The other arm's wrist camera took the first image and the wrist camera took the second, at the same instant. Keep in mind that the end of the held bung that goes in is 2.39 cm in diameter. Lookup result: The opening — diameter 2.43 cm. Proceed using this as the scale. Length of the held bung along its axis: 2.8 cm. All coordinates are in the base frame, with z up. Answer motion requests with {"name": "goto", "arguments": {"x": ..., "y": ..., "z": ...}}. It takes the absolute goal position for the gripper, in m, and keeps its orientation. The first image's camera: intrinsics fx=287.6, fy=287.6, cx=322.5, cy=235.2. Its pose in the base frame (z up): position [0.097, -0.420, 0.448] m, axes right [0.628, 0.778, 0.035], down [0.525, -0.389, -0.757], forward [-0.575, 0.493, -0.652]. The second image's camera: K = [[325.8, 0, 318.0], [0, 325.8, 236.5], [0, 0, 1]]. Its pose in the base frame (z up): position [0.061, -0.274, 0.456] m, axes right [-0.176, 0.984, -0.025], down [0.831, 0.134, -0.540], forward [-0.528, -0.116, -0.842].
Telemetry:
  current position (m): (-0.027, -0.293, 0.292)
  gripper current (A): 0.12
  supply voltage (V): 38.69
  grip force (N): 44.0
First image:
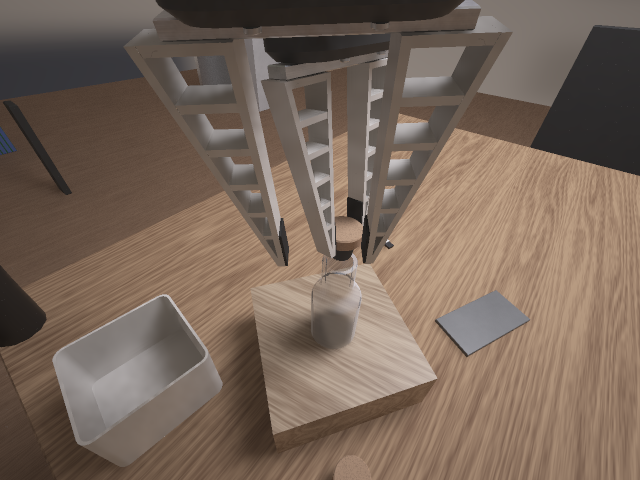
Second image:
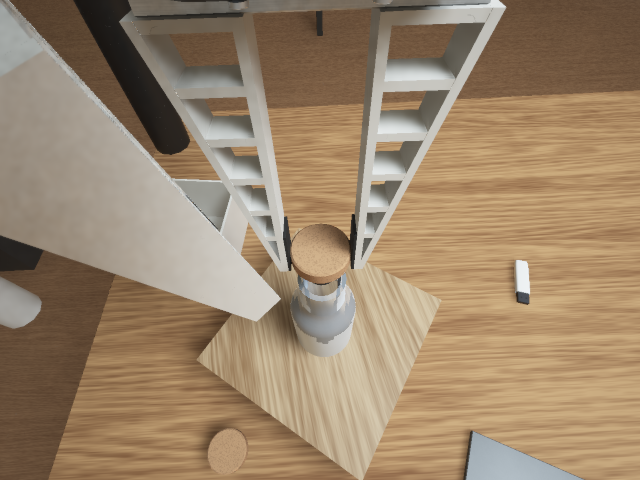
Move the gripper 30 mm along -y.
{"name": "goto", "arguments": {"x": -0.027, "y": -0.323, "z": 0.292}}
